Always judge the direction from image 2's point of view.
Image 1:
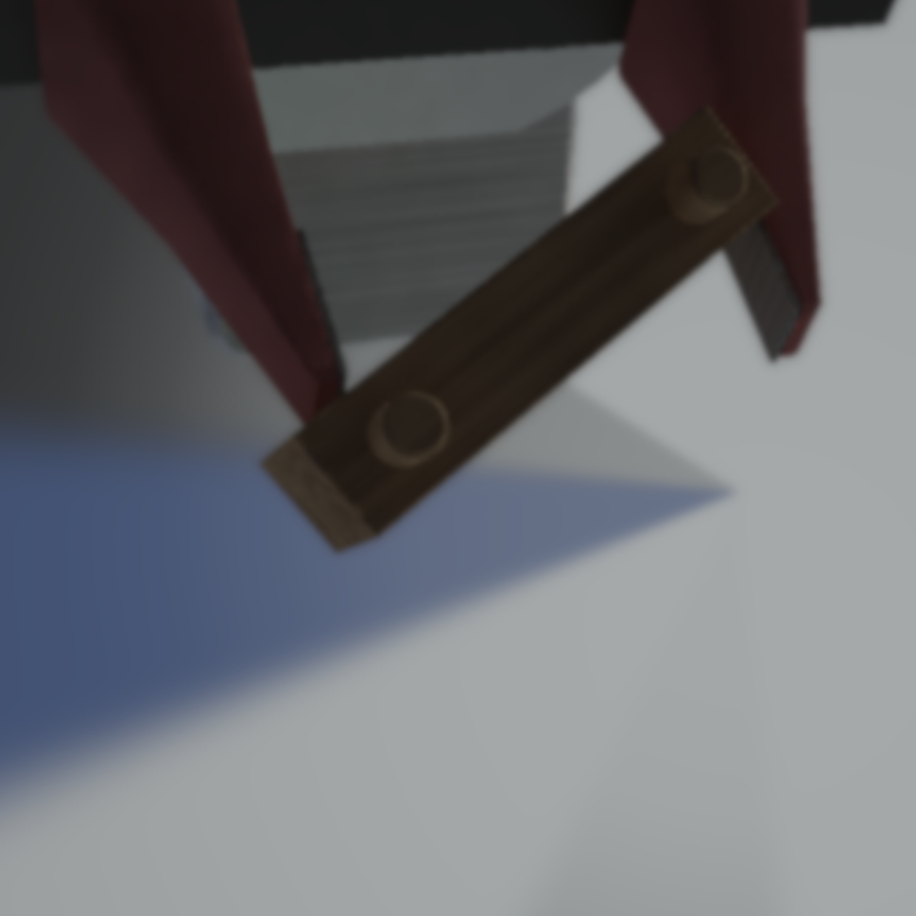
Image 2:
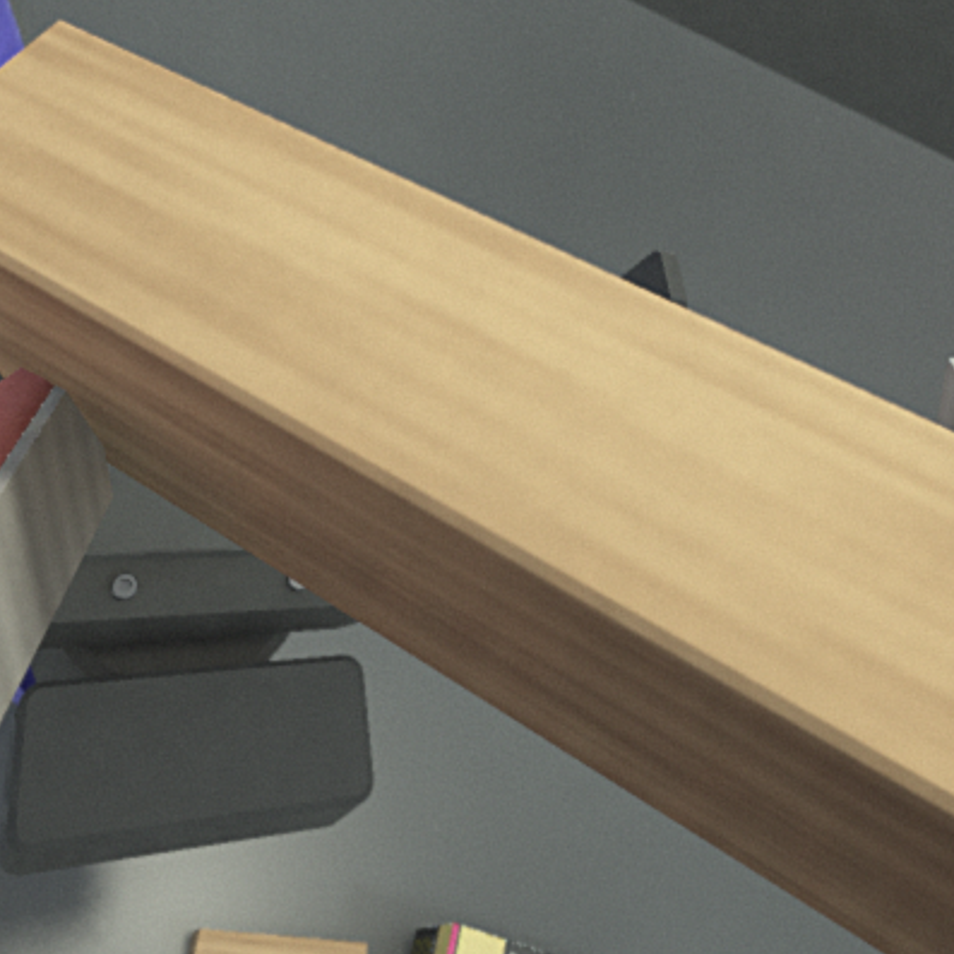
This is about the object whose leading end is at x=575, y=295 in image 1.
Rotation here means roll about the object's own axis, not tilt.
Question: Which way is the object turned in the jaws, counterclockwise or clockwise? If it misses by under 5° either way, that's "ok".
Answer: Clockwise
